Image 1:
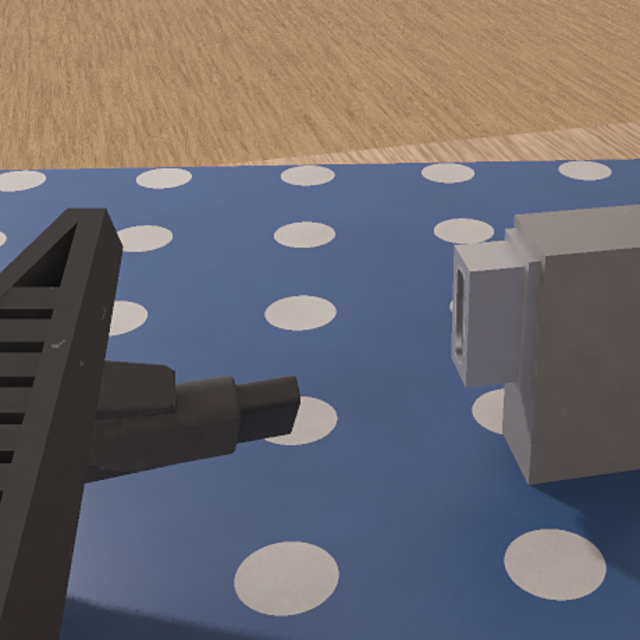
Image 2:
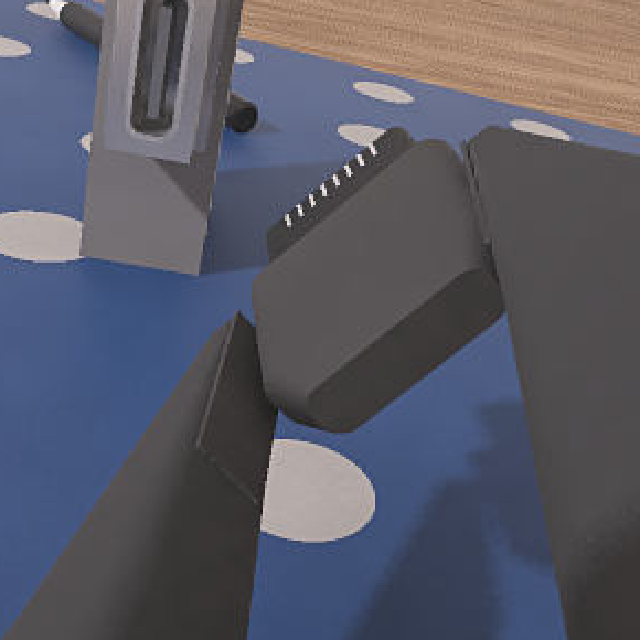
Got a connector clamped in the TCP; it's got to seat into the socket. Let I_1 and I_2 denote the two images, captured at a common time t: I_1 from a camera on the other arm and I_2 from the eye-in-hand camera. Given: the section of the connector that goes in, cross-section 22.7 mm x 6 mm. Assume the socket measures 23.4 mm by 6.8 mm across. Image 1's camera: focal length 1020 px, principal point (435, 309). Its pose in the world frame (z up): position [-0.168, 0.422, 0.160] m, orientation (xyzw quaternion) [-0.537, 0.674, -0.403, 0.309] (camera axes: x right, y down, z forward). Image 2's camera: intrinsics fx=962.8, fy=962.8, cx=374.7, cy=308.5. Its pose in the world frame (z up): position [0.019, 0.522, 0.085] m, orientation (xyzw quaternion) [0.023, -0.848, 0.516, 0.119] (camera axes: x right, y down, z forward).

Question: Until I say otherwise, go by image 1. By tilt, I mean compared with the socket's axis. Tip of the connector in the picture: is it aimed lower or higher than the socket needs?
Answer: higher

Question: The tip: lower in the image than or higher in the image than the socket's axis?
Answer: lower

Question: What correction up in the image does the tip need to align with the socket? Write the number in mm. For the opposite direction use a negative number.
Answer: 15.1

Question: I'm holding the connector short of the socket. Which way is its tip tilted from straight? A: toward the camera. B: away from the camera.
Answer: B

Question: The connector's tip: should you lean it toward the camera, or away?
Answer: toward

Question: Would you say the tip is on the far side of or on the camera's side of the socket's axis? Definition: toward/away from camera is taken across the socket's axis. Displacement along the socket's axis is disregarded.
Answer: camera's side

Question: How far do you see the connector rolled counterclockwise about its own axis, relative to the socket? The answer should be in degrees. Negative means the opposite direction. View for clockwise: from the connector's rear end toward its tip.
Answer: -38
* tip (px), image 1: (293, 405)
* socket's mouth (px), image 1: (460, 316)
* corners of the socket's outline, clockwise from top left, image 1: (457, 265), (465, 278), (462, 367), (455, 352)
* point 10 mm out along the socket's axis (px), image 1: (418, 321)
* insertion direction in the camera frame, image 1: [0.97, -0.10, 0.21]
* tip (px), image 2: (342, 195)
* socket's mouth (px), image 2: (158, 65)
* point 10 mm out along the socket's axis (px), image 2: (151, 82)
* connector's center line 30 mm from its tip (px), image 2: (388, 309)
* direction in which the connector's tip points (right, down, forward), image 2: [-0.18, -0.48, 0.86]
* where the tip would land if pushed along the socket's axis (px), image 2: (329, 102)
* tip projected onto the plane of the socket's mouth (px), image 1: (493, 381)

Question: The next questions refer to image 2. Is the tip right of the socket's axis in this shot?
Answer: yes
